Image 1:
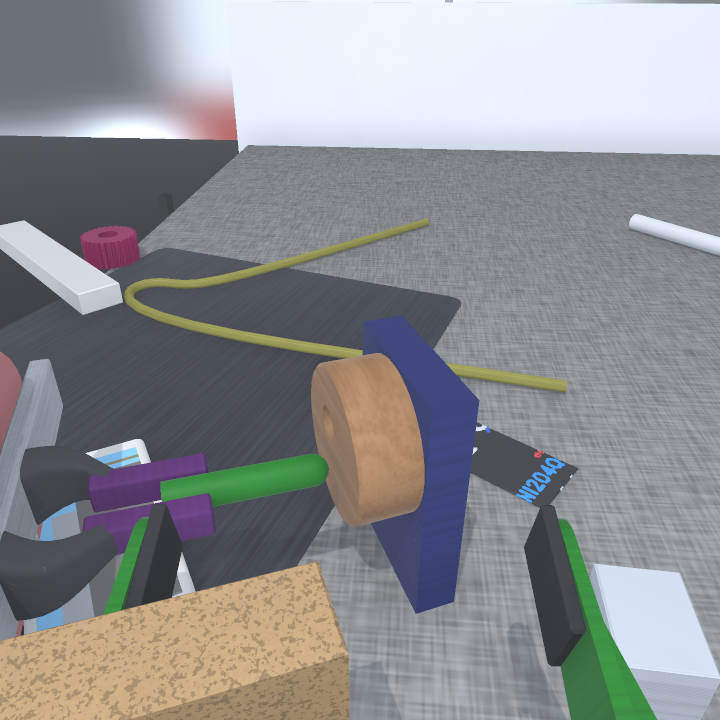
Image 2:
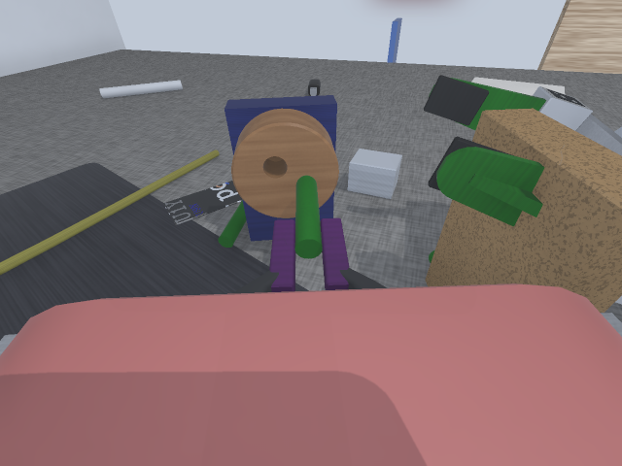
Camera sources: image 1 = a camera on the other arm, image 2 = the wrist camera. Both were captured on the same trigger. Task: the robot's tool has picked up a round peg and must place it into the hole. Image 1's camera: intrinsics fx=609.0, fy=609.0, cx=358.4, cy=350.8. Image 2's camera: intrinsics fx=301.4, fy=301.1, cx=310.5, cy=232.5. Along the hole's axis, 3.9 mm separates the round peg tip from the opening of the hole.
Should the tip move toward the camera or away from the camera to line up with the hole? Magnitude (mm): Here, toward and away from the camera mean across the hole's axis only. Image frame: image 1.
away, 6.5 mm
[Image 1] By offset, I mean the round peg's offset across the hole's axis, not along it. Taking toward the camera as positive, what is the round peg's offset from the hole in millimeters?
6.5 mm
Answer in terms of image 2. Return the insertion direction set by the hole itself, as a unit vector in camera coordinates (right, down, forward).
[-0.08, -0.64, 0.76]
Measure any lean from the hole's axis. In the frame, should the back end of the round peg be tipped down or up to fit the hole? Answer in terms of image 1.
down
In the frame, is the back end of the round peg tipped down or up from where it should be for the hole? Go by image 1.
up
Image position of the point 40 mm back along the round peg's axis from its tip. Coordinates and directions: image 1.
(170, 497)
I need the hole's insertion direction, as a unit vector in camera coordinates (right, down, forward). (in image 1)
[0.94, -0.17, 0.29]
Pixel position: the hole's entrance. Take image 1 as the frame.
(327, 422)
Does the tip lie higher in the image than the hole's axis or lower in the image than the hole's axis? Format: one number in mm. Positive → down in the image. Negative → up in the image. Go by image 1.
11.7
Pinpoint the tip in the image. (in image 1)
(328, 467)
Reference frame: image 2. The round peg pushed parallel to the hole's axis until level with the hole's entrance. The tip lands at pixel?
(305, 175)
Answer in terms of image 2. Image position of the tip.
(306, 180)
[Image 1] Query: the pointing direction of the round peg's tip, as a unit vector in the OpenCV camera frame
[0.96, -0.14, 0.25]
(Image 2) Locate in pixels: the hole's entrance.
(275, 167)
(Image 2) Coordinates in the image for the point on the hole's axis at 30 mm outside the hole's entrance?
(274, 209)
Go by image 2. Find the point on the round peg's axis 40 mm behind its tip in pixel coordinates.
(308, 245)
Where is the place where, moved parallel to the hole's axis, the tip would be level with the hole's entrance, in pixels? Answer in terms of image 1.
(342, 463)
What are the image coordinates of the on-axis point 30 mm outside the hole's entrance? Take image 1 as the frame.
(218, 445)
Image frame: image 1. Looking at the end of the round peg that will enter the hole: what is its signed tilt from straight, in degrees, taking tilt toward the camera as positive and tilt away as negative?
2°
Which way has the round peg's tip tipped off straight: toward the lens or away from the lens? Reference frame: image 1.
Toward the lens, by 2°.
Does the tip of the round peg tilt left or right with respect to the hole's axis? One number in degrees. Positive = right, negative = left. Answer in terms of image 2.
3
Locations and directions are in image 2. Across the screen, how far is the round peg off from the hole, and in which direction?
12.6 mm to the right
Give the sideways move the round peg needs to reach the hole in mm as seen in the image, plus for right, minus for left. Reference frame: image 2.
-12.6 mm
